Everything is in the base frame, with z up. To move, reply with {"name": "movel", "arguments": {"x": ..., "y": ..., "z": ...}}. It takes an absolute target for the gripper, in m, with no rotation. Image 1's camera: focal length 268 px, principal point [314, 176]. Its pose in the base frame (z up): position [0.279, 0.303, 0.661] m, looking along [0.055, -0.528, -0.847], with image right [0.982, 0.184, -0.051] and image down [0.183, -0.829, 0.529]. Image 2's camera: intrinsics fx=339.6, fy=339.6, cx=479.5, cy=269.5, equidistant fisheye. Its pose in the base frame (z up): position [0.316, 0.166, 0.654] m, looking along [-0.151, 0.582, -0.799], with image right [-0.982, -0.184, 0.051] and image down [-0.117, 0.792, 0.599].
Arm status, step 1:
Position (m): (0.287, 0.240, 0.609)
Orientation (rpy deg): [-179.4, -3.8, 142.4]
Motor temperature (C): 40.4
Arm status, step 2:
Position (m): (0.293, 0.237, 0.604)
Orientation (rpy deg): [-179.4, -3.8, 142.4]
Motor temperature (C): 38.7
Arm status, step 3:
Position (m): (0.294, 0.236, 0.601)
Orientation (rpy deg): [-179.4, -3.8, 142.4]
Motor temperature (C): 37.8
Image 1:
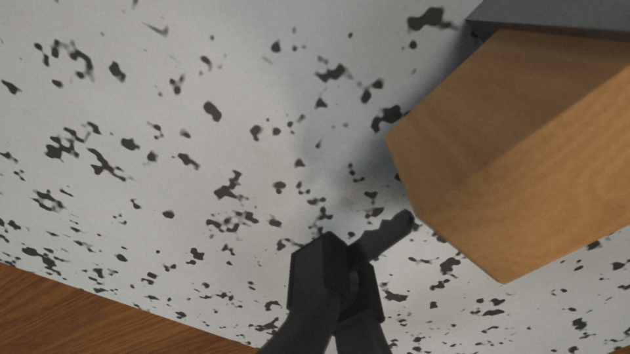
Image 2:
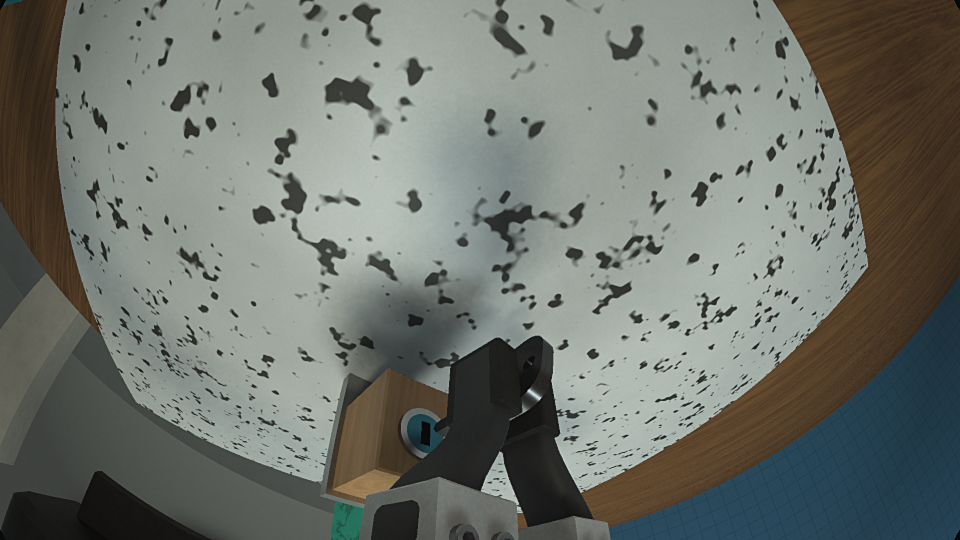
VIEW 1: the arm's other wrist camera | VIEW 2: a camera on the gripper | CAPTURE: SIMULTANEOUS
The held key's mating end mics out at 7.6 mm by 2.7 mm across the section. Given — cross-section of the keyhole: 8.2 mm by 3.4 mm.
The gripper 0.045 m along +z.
{"name": "movel", "arguments": {"x": 0.294, "y": 0.236, "z": 0.646}}
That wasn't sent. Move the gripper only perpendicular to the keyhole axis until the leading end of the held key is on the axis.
{"name": "movel", "arguments": {"x": 0.296, "y": 0.235, "z": 0.602}}
